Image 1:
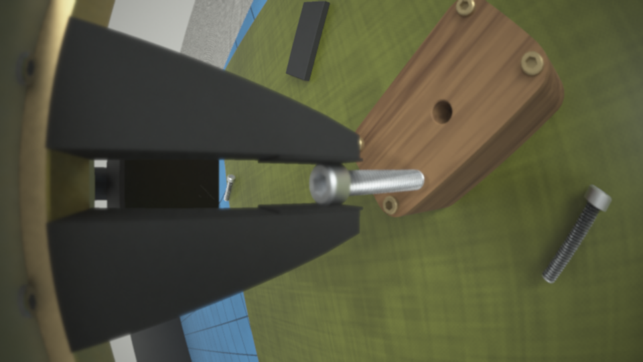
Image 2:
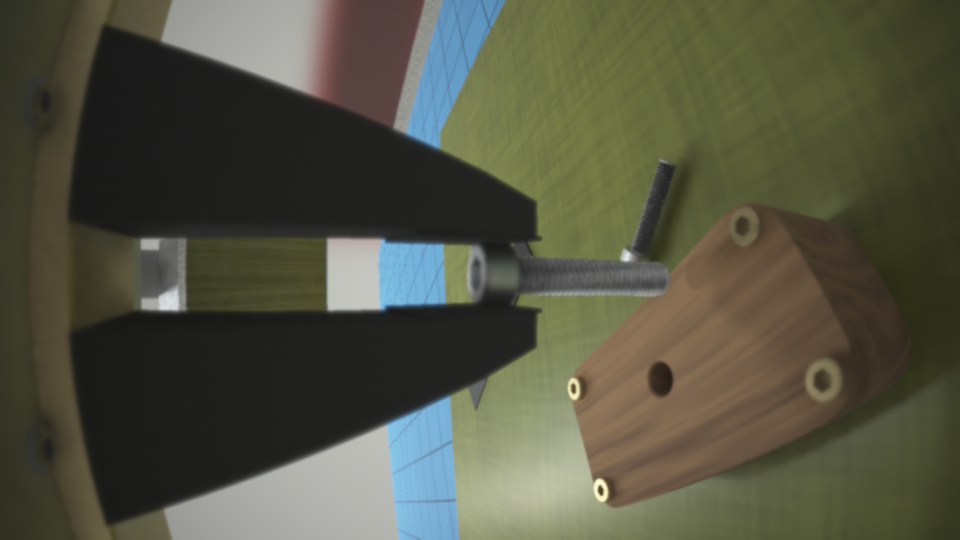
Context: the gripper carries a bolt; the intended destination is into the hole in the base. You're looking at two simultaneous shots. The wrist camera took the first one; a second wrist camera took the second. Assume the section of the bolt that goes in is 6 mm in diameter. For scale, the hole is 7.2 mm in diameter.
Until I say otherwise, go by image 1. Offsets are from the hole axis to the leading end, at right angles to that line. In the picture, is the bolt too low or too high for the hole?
It's too low in the picture.
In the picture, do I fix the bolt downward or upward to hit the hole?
Fix it upward in the picture.
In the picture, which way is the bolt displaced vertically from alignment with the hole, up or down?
Down
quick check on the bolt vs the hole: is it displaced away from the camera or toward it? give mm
away from the camera, 2 mm
